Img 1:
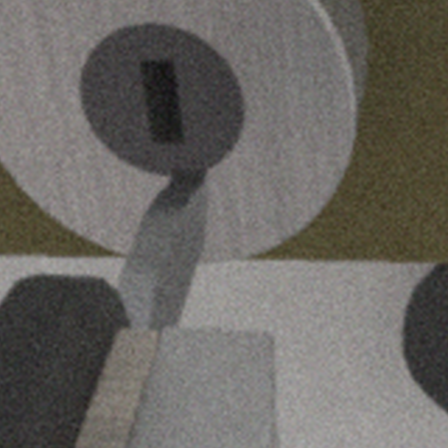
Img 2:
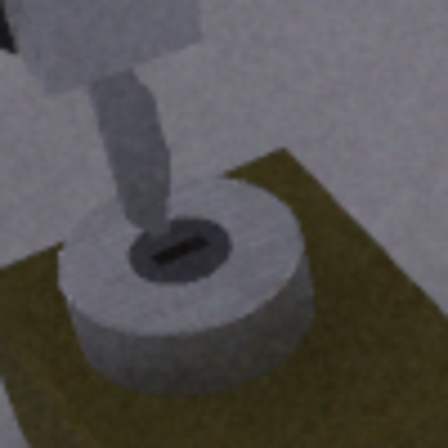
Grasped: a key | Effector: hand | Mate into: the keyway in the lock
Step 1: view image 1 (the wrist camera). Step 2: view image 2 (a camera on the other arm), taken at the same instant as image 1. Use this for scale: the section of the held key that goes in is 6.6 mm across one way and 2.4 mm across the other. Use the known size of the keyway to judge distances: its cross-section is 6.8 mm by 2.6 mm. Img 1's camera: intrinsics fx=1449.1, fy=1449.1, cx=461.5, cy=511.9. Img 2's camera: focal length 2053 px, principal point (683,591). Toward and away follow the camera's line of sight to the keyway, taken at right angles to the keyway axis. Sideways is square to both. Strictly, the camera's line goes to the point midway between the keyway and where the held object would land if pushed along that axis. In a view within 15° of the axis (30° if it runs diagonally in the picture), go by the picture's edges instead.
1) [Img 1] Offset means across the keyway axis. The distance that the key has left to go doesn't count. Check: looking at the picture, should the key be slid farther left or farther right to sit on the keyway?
Farther left
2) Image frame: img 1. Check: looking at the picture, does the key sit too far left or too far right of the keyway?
Too far right
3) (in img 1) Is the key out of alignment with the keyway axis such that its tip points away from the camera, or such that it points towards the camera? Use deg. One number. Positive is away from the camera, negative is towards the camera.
0
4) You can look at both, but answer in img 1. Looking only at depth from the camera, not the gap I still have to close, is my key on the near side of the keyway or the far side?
It's on the far side.
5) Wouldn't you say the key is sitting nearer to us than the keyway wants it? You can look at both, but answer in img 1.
No
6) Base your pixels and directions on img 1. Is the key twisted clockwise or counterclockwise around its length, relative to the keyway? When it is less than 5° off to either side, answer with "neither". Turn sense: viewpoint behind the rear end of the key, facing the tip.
neither
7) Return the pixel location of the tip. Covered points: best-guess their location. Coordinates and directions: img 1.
(192,181)
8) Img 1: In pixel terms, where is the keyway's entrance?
(162,102)
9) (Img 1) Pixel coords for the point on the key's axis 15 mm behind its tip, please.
(152,293)
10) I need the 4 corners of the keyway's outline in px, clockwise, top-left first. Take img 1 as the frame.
(139,59), (173,60), (185,143), (152,143)
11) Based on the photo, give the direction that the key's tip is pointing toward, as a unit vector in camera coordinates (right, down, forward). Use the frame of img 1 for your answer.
[0.04, -0.67, 0.74]
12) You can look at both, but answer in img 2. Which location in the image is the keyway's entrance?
(180,250)
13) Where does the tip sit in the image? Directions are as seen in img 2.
(159,228)
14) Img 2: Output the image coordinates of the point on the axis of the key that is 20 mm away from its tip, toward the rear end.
(120,88)
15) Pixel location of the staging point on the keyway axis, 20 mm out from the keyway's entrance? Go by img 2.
(144,116)
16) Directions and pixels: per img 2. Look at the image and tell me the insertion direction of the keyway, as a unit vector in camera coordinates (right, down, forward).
[0.01, 0.64, 0.77]
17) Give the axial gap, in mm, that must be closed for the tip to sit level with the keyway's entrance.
7.0 mm
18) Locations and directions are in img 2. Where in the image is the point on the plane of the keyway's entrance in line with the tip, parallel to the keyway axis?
(171,273)
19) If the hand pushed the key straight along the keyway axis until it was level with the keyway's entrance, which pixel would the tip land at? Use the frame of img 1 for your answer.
(208,136)
